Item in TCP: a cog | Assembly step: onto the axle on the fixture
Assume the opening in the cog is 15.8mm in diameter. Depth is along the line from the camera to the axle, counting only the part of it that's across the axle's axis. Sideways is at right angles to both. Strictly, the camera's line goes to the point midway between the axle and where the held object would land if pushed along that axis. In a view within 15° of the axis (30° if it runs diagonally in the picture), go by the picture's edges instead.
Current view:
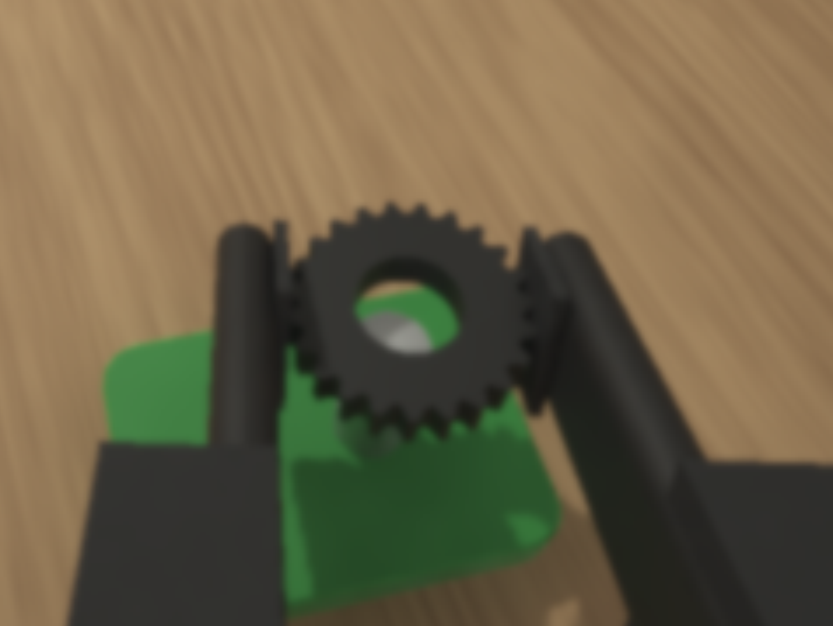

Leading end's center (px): (404, 327)
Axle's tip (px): (391, 347)
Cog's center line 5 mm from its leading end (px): (407, 311)
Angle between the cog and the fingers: 67 degrees
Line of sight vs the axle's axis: 29 degrees
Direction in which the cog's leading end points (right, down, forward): [0.05, 0.63, 0.78]
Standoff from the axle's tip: 1.1 mm
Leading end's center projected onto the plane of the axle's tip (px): (403, 330)
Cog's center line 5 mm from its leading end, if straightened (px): (409, 311)
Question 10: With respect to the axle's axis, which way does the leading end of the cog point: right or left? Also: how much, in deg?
3 degrees right
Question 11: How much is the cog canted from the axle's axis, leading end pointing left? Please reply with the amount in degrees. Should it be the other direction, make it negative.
-3
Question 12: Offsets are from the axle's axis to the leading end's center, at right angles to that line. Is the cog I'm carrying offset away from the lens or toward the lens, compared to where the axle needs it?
It's offset away from the lens.
